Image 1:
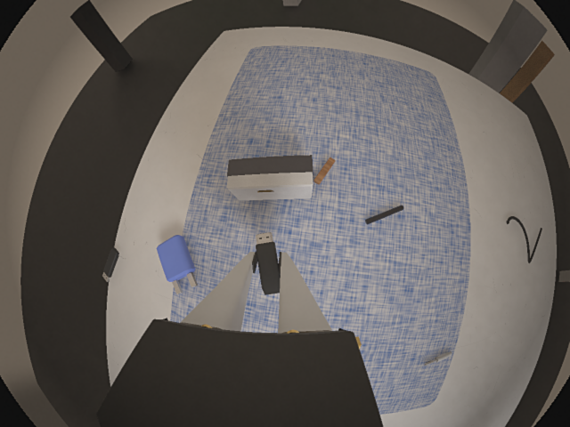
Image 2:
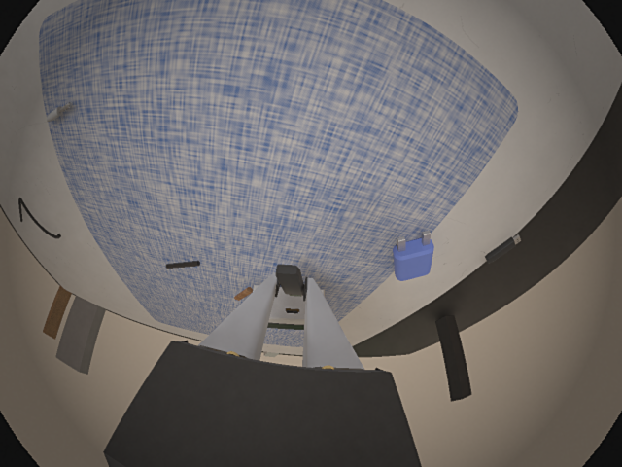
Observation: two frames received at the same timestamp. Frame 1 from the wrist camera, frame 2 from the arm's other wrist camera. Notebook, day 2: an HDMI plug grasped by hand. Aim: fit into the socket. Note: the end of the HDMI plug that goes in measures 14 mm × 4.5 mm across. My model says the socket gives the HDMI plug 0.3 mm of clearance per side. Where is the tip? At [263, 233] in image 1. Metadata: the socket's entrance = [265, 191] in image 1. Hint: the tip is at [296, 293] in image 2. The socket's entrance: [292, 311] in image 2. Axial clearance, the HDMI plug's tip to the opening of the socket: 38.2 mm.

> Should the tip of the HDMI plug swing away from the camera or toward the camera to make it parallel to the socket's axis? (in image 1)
toward

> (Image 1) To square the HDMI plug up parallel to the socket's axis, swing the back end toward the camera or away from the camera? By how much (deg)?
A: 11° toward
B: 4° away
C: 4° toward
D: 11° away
D

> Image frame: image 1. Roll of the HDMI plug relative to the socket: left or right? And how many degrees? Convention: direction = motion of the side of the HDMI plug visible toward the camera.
5° right

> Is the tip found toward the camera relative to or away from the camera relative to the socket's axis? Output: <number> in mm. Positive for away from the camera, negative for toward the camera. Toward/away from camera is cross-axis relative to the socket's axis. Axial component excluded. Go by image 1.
0.8

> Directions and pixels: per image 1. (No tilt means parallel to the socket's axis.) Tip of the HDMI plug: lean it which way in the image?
Right

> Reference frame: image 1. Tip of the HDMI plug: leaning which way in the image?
Left
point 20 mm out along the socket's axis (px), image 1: [264, 212]
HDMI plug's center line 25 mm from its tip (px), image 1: [268, 262]
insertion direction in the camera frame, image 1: [0.00, -0.97, 0.23]
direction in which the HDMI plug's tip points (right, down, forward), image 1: [-0.18, -0.90, 0.39]
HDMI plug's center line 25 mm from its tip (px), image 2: [291, 283]
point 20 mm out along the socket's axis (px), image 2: [293, 303]
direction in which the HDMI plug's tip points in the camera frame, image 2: [0.06, 0.55, 0.84]
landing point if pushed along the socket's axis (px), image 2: [293, 310]
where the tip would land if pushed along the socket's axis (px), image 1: [264, 191]
